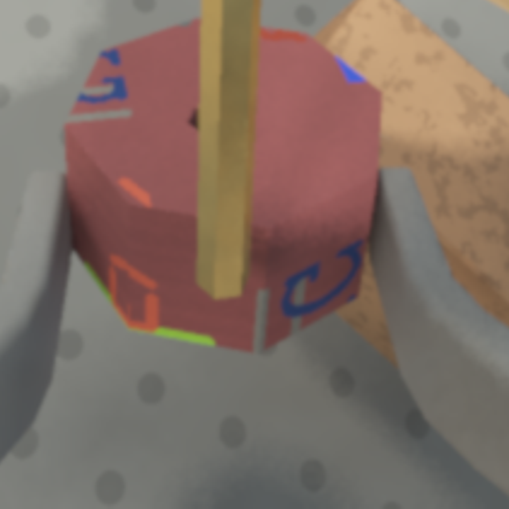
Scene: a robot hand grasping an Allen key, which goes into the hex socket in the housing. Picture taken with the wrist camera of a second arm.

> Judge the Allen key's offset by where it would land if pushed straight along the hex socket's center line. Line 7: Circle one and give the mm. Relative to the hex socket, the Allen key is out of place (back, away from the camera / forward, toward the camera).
Forward, toward the camera, 22.3 mm
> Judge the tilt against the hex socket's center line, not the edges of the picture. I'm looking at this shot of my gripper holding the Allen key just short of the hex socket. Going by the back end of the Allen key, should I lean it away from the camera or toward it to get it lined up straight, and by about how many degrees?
Toward the camera, 2.3°
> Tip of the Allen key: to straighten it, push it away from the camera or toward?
Away
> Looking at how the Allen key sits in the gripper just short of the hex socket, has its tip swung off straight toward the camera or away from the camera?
Its tip has swung 2.3° toward the camera.
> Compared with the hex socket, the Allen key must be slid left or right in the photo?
Left
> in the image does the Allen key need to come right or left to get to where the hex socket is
left
